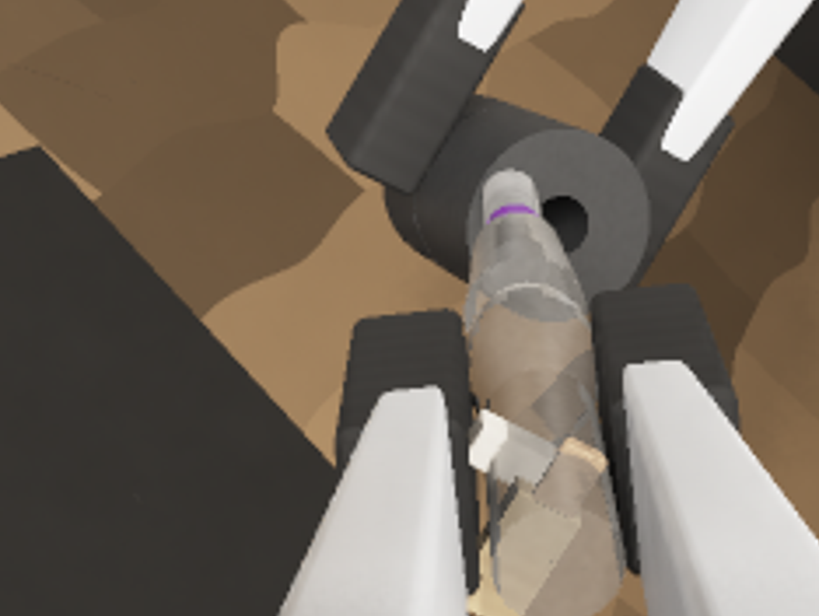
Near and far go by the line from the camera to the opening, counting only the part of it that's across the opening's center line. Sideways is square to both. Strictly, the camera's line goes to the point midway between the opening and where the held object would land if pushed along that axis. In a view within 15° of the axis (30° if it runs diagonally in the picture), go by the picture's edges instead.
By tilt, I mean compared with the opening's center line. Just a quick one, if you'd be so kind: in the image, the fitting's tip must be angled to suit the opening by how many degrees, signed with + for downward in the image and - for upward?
+16°
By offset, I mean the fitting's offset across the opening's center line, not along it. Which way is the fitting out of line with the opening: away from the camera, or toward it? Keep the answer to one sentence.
It is out of line toward the camera.
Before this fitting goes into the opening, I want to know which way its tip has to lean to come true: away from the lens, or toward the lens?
Toward the lens
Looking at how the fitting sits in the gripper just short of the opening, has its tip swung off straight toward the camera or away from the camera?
Its tip has swung 12° away from the camera.
